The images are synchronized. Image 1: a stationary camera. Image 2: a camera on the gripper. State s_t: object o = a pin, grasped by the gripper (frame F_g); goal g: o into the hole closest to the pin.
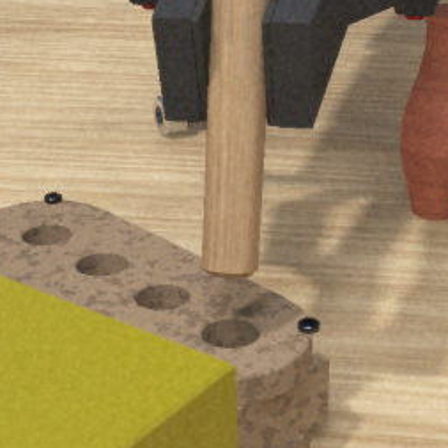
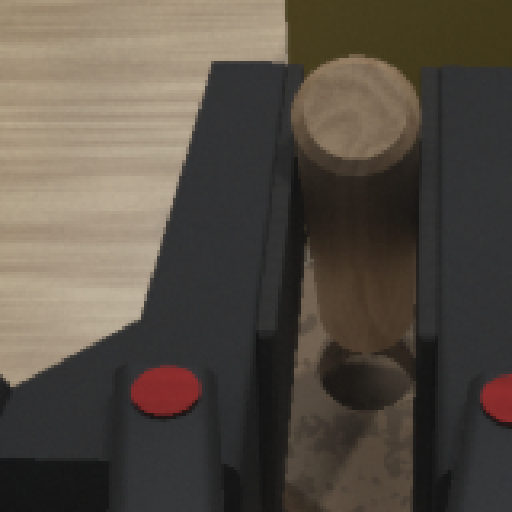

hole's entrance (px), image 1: x=230, y=331
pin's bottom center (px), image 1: x=229, y=273
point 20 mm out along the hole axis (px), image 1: x=228, y=231
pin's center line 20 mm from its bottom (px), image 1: x=234, y=158
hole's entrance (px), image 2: x=367, y=366
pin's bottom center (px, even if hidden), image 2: x=367, y=308
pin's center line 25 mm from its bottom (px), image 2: x=362, y=232
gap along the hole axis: 11.8 mm
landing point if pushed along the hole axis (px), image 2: x=367, y=368
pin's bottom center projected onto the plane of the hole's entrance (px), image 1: x=230, y=330
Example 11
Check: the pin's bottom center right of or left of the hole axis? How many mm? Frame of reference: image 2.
0.0 mm
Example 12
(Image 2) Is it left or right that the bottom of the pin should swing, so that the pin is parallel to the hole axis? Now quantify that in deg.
1 degree left
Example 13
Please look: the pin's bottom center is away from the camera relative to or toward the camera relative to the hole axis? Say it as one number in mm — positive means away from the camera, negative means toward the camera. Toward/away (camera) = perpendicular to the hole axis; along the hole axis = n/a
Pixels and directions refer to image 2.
-0.2
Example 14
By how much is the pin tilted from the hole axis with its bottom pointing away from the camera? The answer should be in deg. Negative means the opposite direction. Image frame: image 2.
17
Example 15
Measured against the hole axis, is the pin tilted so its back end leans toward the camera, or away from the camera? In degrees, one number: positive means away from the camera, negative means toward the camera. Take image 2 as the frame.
-17
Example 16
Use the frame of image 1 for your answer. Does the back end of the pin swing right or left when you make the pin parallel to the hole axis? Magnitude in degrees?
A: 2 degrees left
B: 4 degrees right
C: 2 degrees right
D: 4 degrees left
D
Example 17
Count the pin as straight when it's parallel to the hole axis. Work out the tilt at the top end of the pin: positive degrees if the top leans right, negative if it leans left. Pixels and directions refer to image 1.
+4°
